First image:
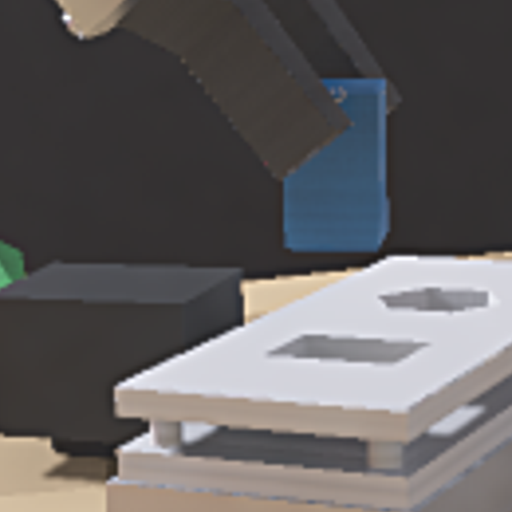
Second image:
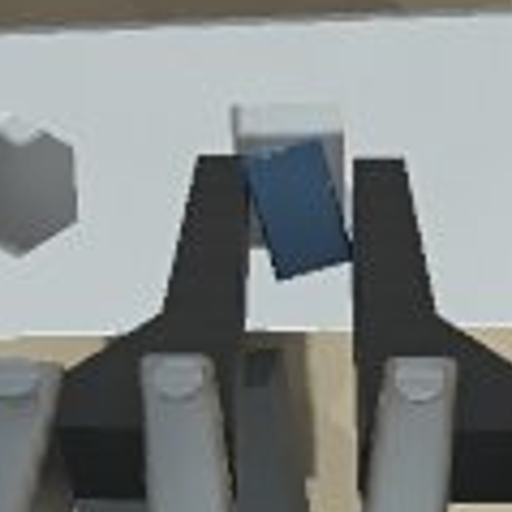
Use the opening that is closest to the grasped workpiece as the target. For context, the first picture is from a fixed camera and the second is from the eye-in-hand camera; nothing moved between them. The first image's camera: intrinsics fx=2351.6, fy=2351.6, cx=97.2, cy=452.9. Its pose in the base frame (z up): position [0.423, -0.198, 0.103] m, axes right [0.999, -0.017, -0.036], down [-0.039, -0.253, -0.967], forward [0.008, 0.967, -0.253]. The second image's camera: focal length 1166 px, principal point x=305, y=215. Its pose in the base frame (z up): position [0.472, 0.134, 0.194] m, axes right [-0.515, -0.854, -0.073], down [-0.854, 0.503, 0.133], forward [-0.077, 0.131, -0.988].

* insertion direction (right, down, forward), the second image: [0.07, -0.13, 0.99]
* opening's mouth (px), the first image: x=347, y=349
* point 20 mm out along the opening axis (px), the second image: x=275, y=193
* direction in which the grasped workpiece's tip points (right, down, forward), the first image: [0.04, 0.94, 0.33]
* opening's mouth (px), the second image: x=288, y=177
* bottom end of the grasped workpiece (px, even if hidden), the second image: x=299, y=193
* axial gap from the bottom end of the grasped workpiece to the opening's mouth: 16.9 mm
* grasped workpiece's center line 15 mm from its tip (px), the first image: x=335, y=145
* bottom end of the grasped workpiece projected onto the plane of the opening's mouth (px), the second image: x=308, y=180
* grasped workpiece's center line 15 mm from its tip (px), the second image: x=298, y=203
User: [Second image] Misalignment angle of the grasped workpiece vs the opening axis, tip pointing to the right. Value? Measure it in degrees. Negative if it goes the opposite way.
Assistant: -4
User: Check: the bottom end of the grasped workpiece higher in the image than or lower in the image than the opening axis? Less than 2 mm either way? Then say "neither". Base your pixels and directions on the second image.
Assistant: neither
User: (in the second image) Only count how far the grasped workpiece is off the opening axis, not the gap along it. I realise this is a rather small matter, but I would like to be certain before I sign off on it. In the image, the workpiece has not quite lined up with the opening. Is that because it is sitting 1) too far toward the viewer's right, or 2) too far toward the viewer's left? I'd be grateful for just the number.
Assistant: 1
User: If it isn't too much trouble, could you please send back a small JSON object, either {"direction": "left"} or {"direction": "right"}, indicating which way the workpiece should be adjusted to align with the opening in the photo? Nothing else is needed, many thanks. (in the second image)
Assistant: {"direction": "left"}
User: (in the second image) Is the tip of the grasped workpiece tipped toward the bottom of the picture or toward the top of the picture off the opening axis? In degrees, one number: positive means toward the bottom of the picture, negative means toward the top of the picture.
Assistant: 2
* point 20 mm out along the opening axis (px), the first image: x=346, y=220
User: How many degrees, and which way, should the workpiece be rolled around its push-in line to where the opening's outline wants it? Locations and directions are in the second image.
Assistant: 14° clockwise.
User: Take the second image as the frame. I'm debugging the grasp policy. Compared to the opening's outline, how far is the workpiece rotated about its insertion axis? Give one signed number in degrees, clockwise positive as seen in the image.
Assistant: -14°
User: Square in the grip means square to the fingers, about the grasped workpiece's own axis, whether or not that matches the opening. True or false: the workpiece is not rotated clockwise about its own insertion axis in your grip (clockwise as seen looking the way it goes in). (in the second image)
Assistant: True
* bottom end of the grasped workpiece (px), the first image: x=336, y=243
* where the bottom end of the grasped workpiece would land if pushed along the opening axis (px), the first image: x=337, y=352
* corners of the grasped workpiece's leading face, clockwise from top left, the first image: x=297, y=235, x=382, y=237, x=376, y=250, x=289, y=249
